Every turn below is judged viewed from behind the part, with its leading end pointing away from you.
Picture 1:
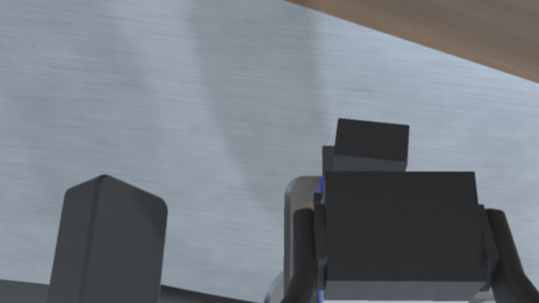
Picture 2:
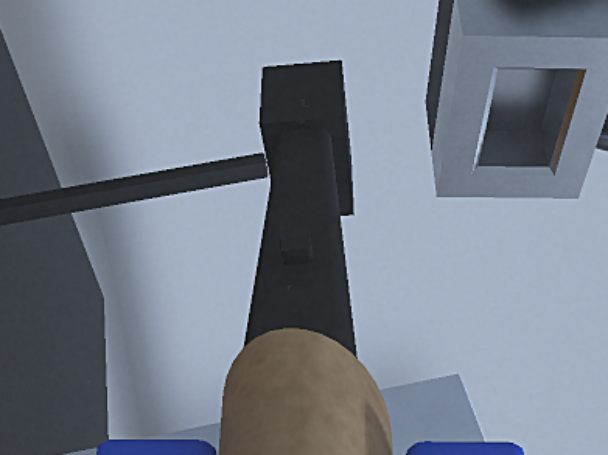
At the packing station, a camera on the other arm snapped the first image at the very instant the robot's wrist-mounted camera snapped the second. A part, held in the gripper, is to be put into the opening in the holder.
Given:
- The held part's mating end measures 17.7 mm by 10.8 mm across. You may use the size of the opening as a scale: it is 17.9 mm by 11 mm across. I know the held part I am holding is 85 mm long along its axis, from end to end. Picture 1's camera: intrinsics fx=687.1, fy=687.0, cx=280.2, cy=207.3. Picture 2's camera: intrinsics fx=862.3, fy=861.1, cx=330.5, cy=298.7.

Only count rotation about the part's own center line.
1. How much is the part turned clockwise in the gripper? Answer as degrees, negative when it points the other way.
-7
